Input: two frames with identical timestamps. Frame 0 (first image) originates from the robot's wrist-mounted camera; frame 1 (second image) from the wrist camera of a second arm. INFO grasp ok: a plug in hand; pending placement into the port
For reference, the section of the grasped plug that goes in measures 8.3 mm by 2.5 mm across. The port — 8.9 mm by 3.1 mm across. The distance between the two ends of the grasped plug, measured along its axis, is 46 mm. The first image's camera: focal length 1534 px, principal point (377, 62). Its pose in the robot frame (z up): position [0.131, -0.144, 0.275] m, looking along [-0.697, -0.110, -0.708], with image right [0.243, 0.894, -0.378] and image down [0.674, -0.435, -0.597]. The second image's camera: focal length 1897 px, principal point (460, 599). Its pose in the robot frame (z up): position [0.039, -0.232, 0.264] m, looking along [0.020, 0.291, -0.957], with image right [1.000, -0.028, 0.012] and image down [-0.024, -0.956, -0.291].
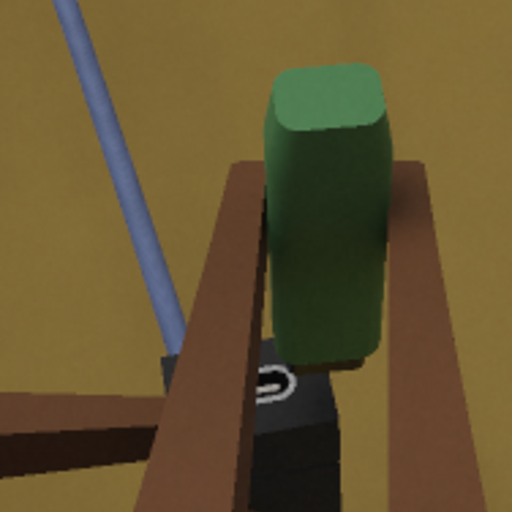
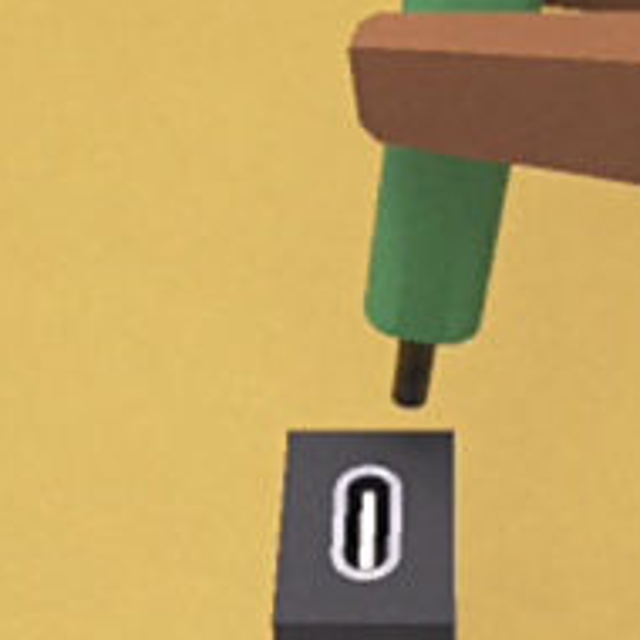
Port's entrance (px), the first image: (248, 387)
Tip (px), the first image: (325, 362)
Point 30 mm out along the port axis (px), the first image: (231, 204)
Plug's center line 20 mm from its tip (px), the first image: (326, 262)
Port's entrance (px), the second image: (367, 522)
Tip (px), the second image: (413, 369)
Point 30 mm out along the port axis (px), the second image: (346, 155)
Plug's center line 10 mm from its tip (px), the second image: (431, 254)
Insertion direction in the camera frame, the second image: [0.00, 0.64, 0.76]
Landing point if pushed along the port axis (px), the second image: (414, 438)
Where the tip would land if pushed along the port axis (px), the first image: (326, 398)

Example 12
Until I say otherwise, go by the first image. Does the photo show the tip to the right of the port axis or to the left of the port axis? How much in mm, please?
8 mm right

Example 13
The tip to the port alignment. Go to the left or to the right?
Left

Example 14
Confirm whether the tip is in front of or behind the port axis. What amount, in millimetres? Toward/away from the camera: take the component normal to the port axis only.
2 mm in front

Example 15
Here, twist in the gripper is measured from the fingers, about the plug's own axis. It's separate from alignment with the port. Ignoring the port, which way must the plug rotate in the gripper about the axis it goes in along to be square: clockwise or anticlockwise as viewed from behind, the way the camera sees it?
clockwise

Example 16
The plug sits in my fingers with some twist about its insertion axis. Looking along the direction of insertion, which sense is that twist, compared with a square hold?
Counterclockwise

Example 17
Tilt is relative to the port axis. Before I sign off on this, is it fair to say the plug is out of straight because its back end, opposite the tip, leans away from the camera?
No

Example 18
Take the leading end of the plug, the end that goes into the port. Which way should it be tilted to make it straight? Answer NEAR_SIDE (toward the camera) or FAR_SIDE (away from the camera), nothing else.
NEAR_SIDE

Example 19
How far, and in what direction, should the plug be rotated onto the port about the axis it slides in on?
4.6 degrees counterclockwise
